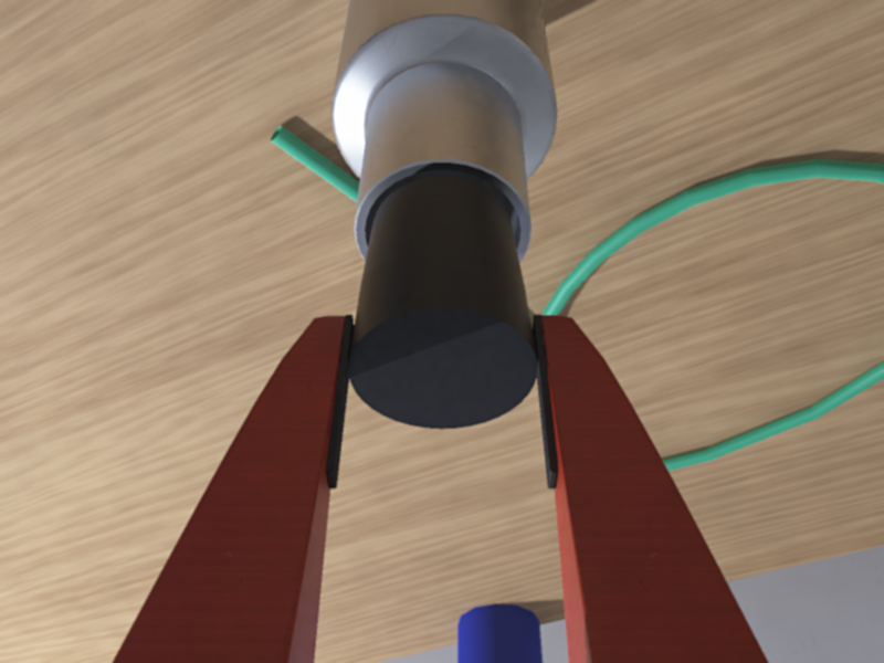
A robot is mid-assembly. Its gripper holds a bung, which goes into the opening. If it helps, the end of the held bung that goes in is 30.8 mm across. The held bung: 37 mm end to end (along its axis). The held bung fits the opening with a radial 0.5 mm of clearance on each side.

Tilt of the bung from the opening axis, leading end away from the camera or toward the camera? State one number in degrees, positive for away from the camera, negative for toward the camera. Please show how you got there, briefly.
Leading end at (442, 231)
30 mm back along its center line: (442, 345)
If it were straight, that would be at (440, 339)
The difference has a component of 6.1 px away from the camera
At about 3.95 px/mm, that's 6.1 / 3.95 = 1.5 mm
Its rear end leans asin(1.5 / 30) = 3° that way, so its leading end points toward the camera
Final answer: -3
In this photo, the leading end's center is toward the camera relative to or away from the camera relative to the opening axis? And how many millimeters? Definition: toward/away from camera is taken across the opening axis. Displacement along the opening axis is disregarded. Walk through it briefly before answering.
Leading end at (442, 231), opening at (442, 235)
Gap along the axis ≈ 2.2 mm
Pushed straight in, it lands at (442, 224)
Its miss has a component of 10.2 px toward the camera
Scale that way ≈ 3.88 px/mm
Offset = 10.2 / 3.88 = 2.6 mm
Final answer: Toward, 2.6 mm
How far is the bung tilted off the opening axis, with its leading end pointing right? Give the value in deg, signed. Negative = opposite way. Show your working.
Leading end at (442, 231)
30 mm back along its center line: (442, 345)
If it were straight, that would be at (440, 339)
The difference has a component of 2.0 px right
At about 5.66 px/mm, that's 2.0 / 5.66 = 0.4 mm
Its rear end leans asin(0.4 / 30) = 1° that way, so its leading end points left
Final answer: -1
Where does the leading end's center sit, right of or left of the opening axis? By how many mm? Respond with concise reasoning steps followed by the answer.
Leading end at (442, 231), opening at (442, 235)
Gap along the axis ≈ 2.2 mm
Pushed straight in, it lands at (442, 224)
Its miss has a component of 0.6 px left
Scale that way ≈ 4.94 px/mm
Offset = 0.6 / 4.94 = 0.1 mm
Final answer: Left, 0.1 mm
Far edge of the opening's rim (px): (442, 292)
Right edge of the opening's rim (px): (520, 236)
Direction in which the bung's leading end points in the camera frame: [0.00, -0.74, 0.67]
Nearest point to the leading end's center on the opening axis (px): (442, 241)
